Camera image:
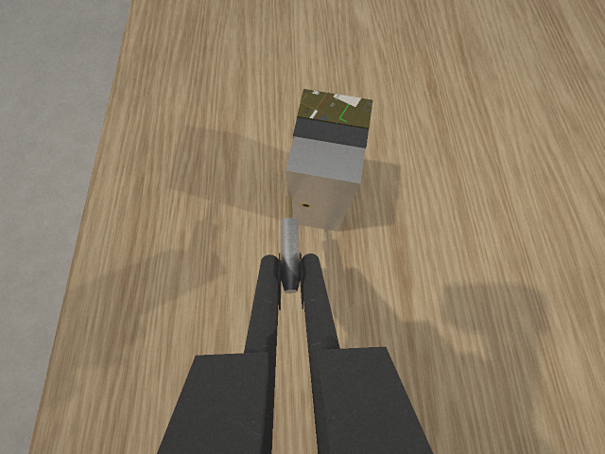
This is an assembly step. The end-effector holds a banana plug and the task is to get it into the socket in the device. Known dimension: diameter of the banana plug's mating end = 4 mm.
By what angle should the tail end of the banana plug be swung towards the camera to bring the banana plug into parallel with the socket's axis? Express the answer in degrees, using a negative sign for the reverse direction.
-13
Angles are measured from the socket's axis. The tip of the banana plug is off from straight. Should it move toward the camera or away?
toward
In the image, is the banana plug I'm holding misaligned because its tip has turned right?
No
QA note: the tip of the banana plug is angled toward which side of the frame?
Left
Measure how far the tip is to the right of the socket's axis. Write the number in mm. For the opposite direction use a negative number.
-12
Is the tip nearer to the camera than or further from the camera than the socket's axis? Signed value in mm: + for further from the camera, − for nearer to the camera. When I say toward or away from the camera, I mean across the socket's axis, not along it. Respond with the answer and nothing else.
-9
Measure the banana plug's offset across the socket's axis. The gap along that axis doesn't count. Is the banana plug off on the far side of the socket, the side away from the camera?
No
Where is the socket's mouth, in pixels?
(305, 205)
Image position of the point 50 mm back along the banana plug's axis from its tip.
(290, 276)
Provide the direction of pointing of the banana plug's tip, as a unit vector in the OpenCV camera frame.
[-0.04, -0.87, 0.49]
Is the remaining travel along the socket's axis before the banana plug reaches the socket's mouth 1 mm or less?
Yes
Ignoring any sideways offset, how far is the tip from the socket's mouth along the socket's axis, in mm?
1 mm
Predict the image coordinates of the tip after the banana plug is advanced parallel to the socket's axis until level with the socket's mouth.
(288, 196)
